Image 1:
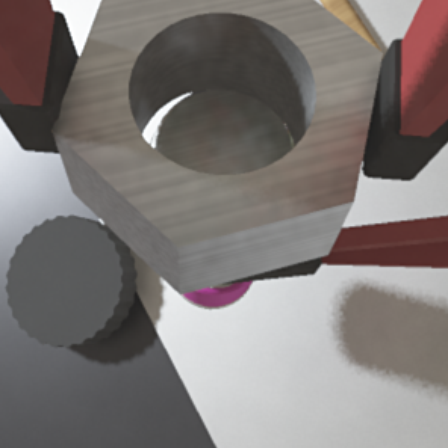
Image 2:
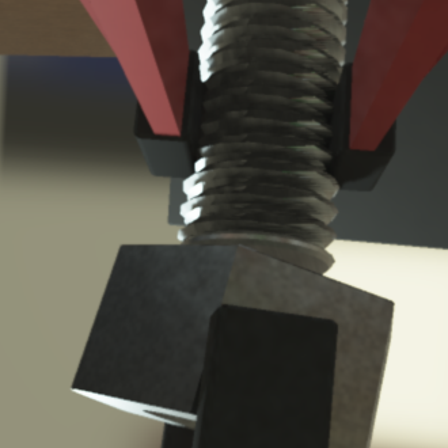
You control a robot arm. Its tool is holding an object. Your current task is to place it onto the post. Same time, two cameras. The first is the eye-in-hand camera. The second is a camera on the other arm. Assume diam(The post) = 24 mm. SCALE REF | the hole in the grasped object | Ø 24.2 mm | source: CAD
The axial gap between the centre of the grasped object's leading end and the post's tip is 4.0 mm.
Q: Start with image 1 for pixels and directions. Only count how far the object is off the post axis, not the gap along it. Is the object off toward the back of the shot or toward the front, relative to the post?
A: Toward the front

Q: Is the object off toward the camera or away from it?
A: toward

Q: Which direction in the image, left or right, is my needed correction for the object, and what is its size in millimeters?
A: Right, 1 mm

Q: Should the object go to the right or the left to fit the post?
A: It should go to the right.

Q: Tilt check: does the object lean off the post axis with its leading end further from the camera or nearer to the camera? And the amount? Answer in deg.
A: 10 degrees nearer

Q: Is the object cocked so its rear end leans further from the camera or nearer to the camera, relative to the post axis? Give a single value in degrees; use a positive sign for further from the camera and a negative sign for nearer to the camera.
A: +10
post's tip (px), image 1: (223, 154)
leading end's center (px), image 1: (217, 158)
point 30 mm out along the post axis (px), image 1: (230, 87)
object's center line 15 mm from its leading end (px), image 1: (221, 110)
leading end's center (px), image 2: (264, 293)
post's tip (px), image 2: (255, 264)
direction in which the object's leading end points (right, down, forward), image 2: [0.24, -0.90, 0.35]
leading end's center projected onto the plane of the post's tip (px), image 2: (266, 267)
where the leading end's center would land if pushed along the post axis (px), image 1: (217, 165)
